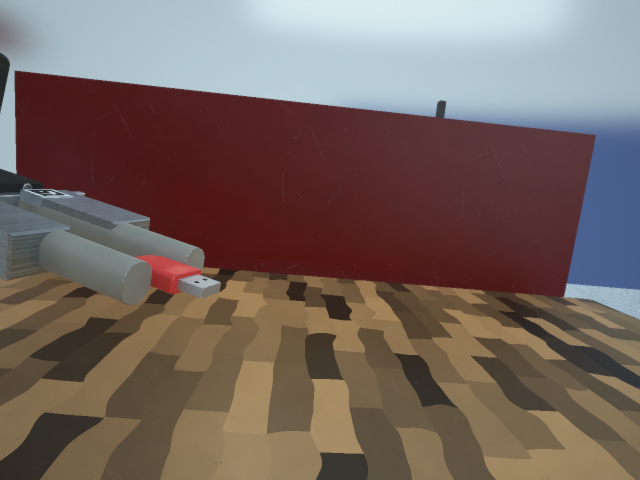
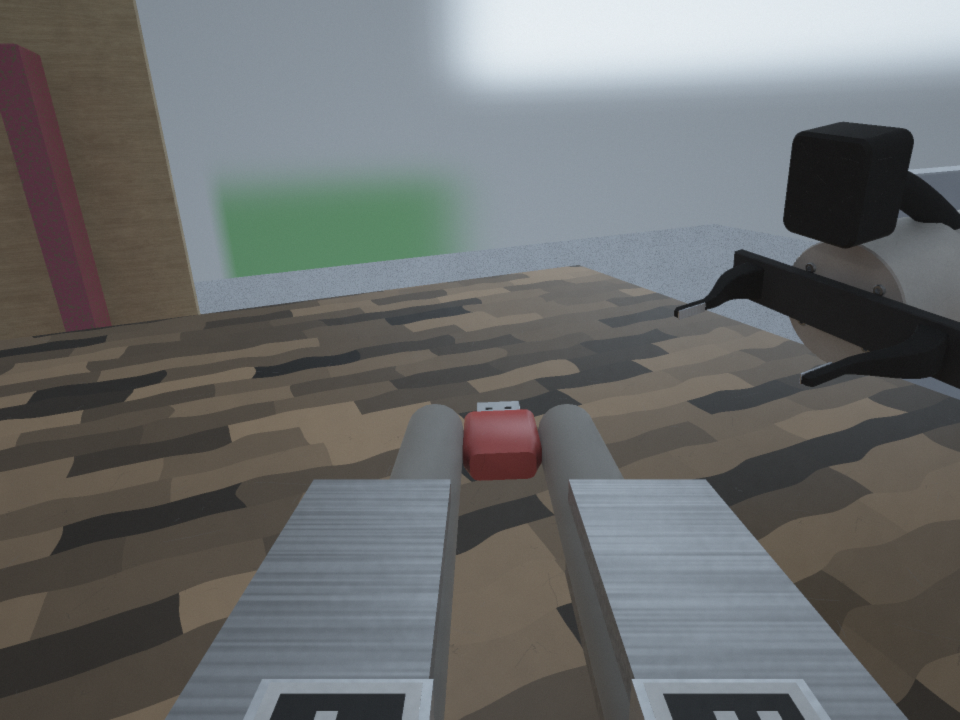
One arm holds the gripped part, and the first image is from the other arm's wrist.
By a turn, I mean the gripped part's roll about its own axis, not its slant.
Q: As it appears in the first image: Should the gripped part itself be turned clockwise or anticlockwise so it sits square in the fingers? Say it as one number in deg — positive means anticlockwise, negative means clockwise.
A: 3
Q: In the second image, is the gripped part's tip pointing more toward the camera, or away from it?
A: Away
